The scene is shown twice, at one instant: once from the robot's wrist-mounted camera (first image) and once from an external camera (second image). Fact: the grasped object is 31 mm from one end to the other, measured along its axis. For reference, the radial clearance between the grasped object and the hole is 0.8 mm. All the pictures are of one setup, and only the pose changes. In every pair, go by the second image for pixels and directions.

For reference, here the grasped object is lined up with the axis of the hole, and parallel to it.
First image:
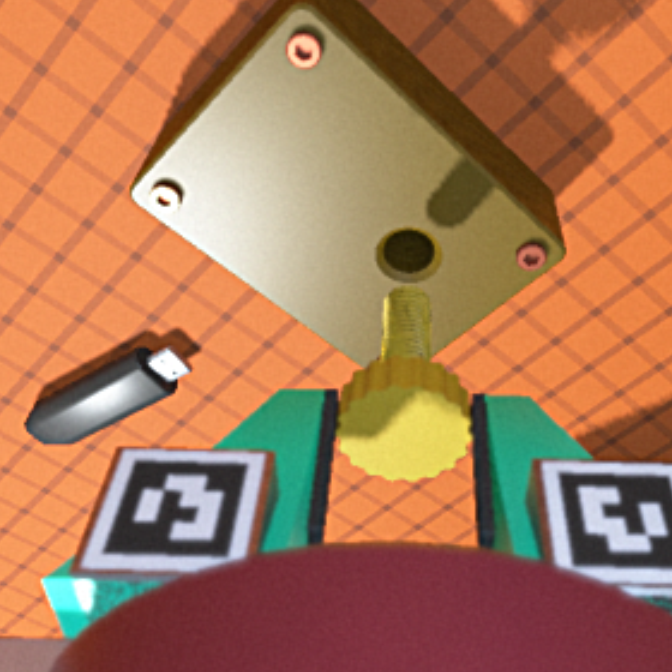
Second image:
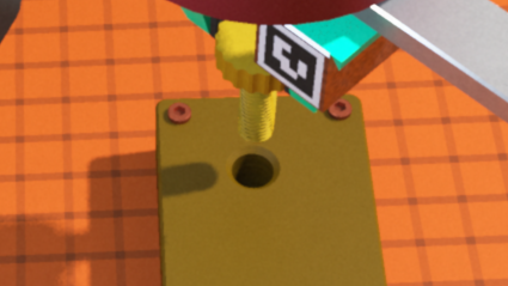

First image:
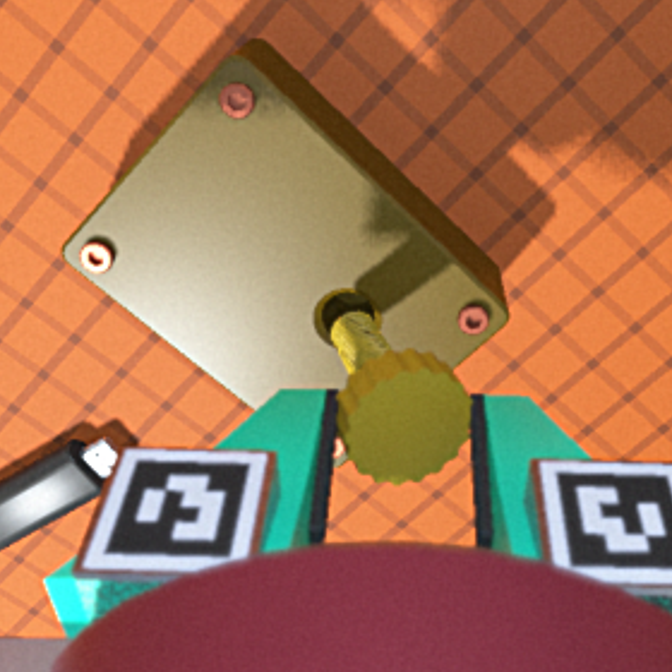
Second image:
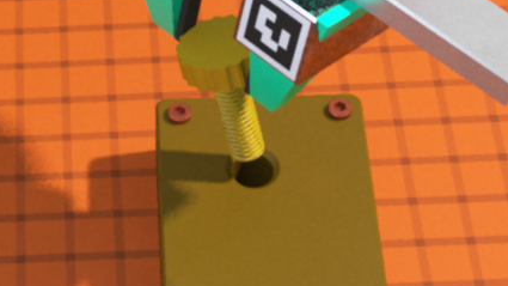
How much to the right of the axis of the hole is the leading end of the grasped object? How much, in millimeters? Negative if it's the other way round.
-1.4
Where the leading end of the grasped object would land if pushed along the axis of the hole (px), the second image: (246, 165)
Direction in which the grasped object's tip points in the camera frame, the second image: [0.27, 0.78, 0.57]
